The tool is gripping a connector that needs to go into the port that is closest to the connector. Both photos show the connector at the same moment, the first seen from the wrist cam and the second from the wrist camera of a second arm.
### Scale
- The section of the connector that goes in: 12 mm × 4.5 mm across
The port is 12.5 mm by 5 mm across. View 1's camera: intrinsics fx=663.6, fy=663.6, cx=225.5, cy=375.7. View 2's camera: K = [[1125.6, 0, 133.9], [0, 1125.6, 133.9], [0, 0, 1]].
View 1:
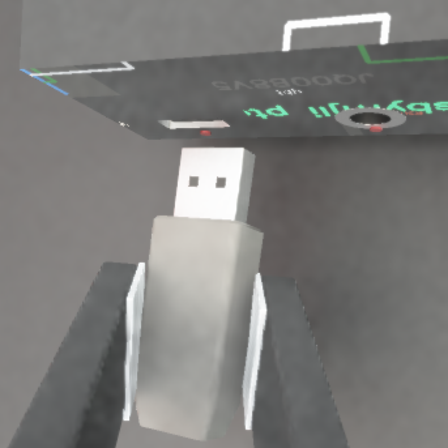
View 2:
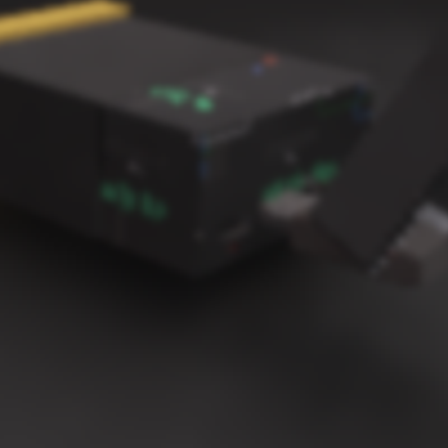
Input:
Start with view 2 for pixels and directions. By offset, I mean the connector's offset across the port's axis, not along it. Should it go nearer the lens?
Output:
Yes
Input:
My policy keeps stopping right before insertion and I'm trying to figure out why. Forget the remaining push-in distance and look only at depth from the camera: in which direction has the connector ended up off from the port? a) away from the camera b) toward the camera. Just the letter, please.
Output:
a
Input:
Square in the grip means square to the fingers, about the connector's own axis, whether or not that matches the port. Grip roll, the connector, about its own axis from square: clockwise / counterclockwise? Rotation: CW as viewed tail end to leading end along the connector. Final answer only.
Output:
Counterclockwise
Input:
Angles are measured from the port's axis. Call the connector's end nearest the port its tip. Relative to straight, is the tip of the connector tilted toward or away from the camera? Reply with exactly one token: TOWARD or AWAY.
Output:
AWAY
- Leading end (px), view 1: (218, 150)
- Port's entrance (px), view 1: (193, 123)
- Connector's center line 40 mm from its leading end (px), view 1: (187, 385)
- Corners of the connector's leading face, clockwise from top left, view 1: (181, 146), (243, 146), (256, 154), (195, 154)
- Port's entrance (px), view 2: (235, 227)
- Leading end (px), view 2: (274, 206)
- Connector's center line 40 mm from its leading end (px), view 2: (406, 251)
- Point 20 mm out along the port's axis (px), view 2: (298, 250)
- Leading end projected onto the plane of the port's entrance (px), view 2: (255, 199)
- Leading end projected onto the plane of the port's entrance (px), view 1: (221, 112)
